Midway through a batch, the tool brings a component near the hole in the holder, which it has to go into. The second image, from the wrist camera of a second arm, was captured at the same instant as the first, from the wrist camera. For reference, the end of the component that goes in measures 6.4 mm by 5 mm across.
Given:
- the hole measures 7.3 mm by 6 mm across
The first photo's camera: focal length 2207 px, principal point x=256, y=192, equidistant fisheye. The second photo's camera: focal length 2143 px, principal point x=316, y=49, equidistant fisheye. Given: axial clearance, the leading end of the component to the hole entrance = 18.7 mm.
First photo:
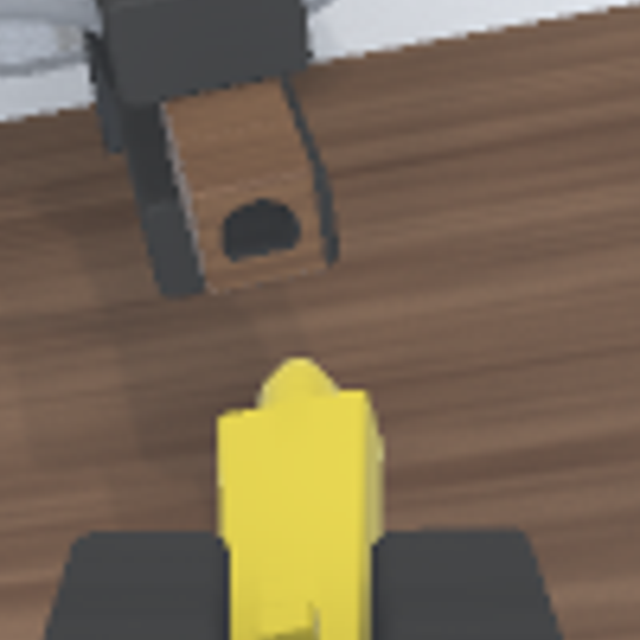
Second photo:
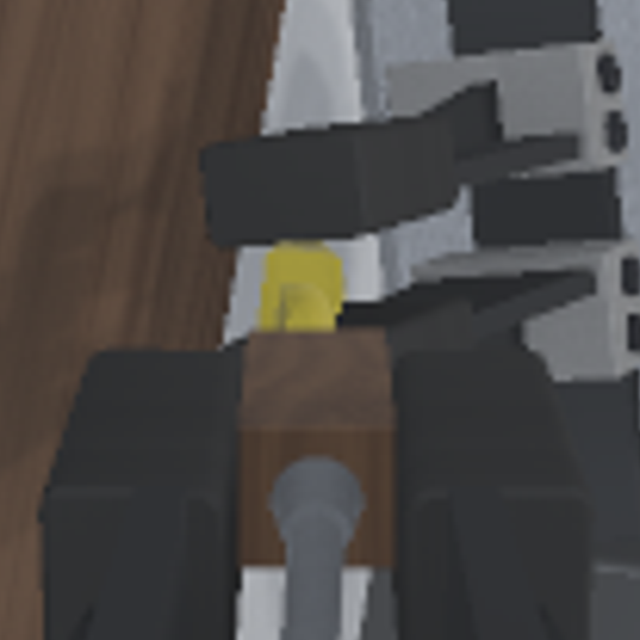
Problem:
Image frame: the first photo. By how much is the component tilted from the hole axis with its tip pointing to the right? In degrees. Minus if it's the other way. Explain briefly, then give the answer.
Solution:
Tip at x=299, y=373
20 mm back along its center line: x=300, y=535
If it were straight, that would be at x=348, y=527
The difference has a component of 48.3 px to the left
At about 13.31 px/mm, that's 48.3 / 13.31 = 3.6 mm
Its tail end leans asin(3.6 / 20) = 10° that way, so its tip points to the right
So: 10
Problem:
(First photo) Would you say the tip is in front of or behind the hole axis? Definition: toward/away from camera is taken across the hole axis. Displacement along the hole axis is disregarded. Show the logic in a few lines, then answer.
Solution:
The first photo: tip at x=299, y=373, hole at x=260, y=234
The second photo: tip at x=296, y=325, hole at x=316, y=390
Let g be the gap along the axis, d the offset away from the first photo's camera, and s the offset to the right in the first photo
s ≈ -0.5 mm
In the first photo it looks 11.9 mm out along the axis: 0.56 g + 0.83 d = 11.9
In the second photo it looks -1.8 mm across the axis (right is positive): -0.99 d + 0.13 s = -1.8
Solving: g = 18.7 mm, d = 1.8 mm
So: behind
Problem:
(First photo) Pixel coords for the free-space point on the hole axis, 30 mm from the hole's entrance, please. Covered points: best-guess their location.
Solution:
x=327, y=438
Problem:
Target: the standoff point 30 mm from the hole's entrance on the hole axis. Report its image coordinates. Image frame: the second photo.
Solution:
x=316, y=287
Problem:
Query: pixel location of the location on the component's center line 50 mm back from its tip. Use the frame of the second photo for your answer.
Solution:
x=299, y=273
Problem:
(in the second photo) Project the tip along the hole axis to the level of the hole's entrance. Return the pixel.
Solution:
x=294, y=393
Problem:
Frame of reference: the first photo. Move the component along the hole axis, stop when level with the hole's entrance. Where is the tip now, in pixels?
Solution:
x=259, y=251
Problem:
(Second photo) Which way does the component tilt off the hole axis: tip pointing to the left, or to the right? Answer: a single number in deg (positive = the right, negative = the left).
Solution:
0
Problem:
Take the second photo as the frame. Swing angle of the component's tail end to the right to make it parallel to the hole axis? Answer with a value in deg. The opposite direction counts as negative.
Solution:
0
